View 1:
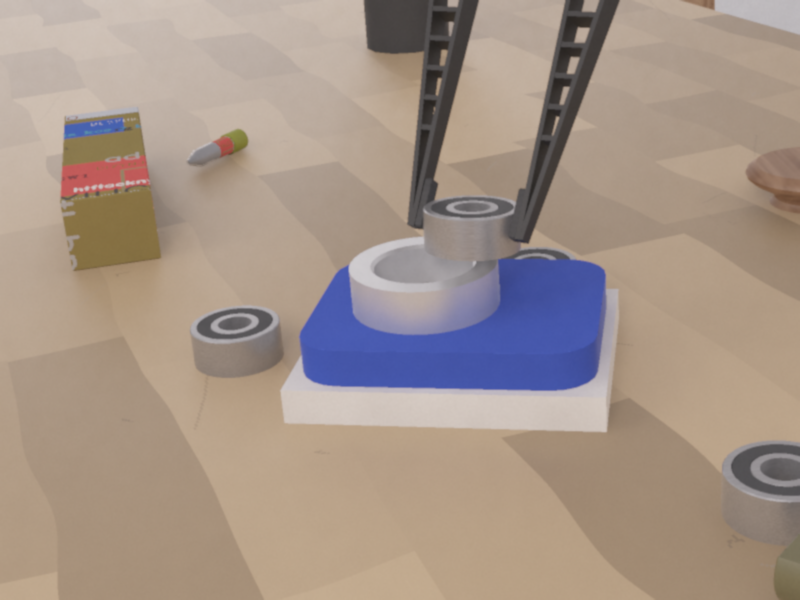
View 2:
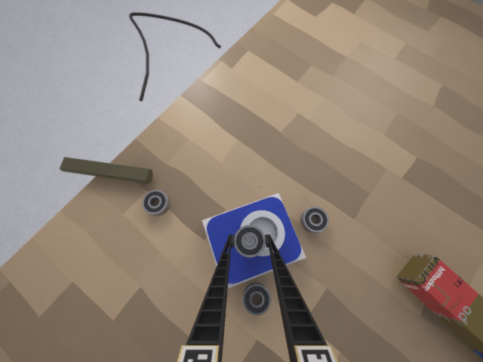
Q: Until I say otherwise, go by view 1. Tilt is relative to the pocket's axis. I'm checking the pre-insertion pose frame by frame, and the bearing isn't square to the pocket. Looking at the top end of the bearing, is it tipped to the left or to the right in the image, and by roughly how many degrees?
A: To the right, about 3°
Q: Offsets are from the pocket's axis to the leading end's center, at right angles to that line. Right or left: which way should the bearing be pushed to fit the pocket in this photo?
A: It should be pushed to the left.
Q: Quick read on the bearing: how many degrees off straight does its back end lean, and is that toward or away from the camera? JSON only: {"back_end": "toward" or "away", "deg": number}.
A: {"back_end": "away", "deg": 5}
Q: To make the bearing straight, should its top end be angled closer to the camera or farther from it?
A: It should be angled closer to the camera.
